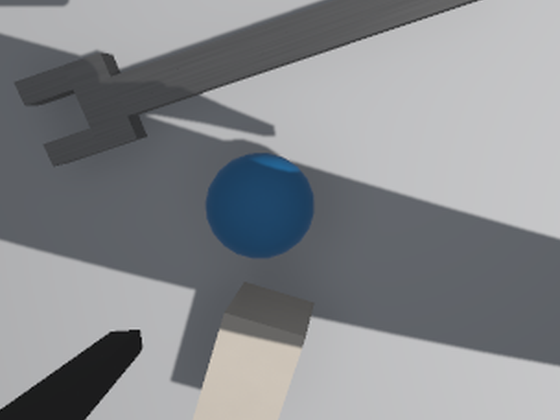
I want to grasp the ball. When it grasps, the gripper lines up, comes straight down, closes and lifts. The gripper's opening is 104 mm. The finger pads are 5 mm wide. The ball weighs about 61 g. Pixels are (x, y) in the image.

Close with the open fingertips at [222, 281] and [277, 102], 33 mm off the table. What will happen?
It's held firmly, and lifts cleanly.
